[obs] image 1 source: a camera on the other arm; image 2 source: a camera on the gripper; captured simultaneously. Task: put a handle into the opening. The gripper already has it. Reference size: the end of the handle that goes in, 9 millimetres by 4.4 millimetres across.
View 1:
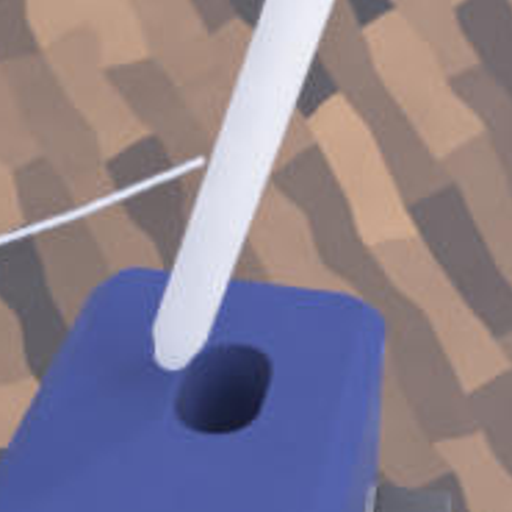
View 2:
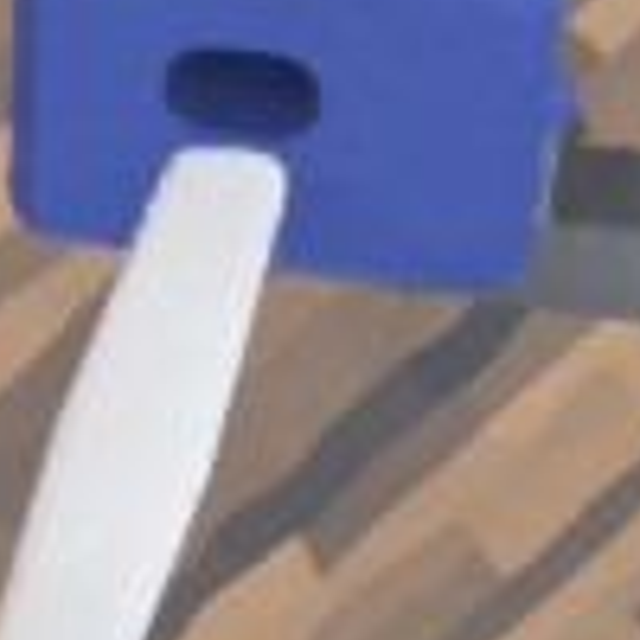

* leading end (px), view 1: (174, 348)
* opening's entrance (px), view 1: (224, 386)
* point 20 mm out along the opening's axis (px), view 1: (221, 193)
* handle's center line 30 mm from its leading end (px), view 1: (275, 66)
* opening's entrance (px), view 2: (241, 93)
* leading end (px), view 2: (230, 167)
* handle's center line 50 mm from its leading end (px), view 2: (155, 380)
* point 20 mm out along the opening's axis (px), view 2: (204, 238)
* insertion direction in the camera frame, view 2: [0.07, -0.48, 0.88]
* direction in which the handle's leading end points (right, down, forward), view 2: [0.01, -0.20, 0.98]
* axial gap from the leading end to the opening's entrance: 3.5 mm
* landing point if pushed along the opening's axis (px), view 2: (236, 143)
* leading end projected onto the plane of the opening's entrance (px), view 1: (175, 379)
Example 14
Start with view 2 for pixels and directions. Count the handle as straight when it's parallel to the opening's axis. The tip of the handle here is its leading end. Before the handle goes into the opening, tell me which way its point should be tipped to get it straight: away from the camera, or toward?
Toward
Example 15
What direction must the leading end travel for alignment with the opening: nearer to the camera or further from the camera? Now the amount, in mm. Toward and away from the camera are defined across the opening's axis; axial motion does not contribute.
nearer, 4.3 mm
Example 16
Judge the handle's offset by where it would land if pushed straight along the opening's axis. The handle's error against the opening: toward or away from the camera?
Away
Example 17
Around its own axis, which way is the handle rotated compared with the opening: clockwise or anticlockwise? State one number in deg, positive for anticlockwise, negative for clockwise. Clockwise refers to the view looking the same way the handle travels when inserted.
2
